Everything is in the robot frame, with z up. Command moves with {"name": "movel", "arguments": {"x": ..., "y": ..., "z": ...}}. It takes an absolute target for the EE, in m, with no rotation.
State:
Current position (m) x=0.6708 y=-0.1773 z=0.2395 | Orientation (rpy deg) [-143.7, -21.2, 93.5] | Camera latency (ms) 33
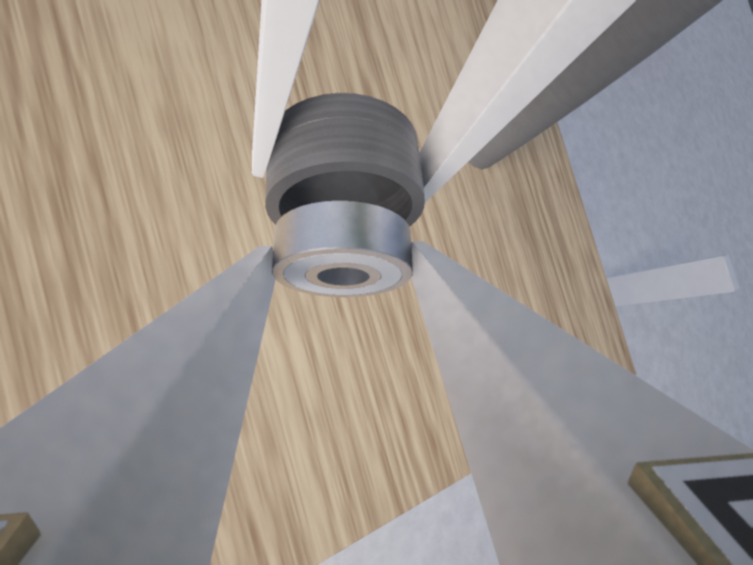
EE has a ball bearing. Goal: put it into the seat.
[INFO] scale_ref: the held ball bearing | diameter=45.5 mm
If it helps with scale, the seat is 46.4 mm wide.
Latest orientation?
[-143.7, -21.2, 93.5]
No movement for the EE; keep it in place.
{"name": "movel", "arguments": {"x": 0.6708, "y": -0.1773, "z": 0.2395}}
